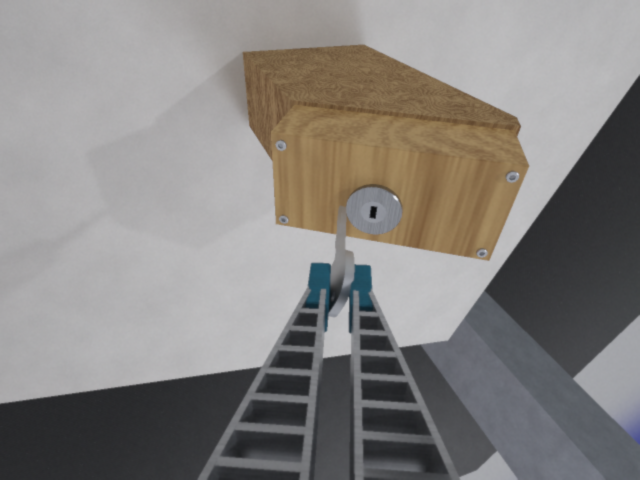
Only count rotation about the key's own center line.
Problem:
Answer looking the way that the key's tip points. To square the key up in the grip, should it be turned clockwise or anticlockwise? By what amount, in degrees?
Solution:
19 degrees anticlockwise
